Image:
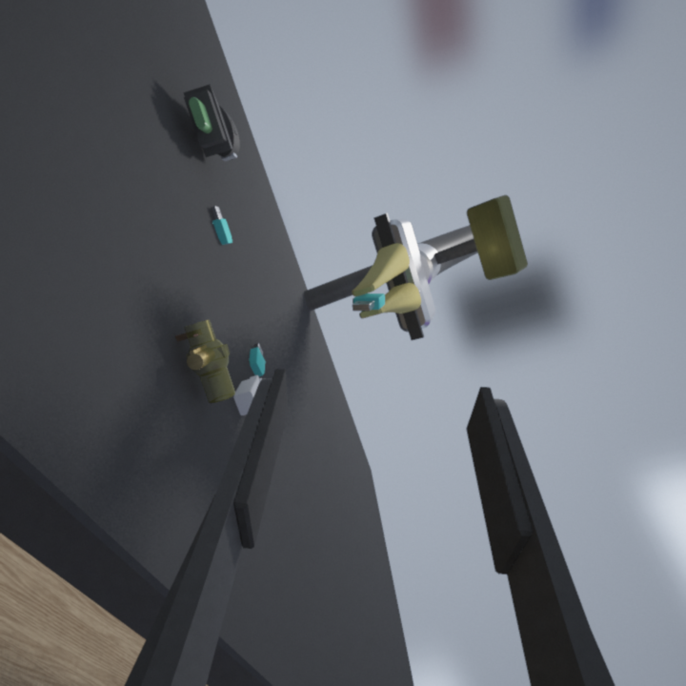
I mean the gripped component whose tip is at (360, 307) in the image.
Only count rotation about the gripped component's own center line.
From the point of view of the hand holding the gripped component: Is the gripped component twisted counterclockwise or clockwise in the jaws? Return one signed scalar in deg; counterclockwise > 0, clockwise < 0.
15
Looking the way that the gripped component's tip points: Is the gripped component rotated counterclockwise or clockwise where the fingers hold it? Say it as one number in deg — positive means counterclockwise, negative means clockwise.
15
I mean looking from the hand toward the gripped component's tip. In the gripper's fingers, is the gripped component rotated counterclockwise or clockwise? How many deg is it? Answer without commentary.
counterclockwise, 15°
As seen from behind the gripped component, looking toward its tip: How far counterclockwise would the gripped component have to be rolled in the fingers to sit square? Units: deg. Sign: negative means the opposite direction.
-15
